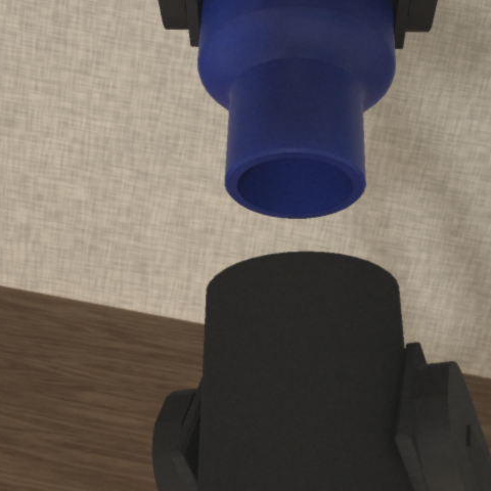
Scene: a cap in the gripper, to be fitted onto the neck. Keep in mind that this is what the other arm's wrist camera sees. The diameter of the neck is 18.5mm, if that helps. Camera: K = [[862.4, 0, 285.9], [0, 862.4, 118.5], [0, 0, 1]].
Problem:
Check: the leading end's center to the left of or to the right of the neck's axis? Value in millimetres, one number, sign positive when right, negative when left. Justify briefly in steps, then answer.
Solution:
Leading end at [302, 292], neck at [295, 187]
Gap along the axis ≈ 13.0 mm
Pushed straight on, it lands at [303, 199]
Its miss has a component of 8.0 px right
Scale that way ≈ 7.61 px/mm
Offset = 8.0 / 7.61 = 1.1 mm
Answer: +1.1
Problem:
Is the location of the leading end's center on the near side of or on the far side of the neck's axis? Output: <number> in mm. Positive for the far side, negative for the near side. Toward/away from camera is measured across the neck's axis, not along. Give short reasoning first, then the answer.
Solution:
Leading end at [302, 292], neck at [295, 187]
Gap along the axis ≈ 13.0 mm
Pushed straight on, it lands at [303, 199]
Its miss has a component of 11.6 px to the far side
Scale that way ≈ 3.67 px/mm
Offset = 11.6 / 3.67 = 3.2 mm
Answer: +3.2
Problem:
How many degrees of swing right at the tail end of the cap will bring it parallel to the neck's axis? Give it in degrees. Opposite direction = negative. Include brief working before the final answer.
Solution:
Leading end at [302, 292]
20 mm back along its center line: [306, 460]
If it were straight, that would be at [301, 461]
The difference has a component of 4.9 px right
At about 8.97 px/mm, that's 4.9 / 8.97 = 0.5 mm
Its tail end leans asin(0.5 / 20) = 1° that way, so its leading end points left
Answer: -1
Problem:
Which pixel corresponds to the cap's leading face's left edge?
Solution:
[206, 293]
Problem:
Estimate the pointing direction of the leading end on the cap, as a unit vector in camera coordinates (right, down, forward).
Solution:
[-0.01, -0.83, 0.56]
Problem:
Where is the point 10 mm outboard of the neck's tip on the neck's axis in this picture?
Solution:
[294, 258]
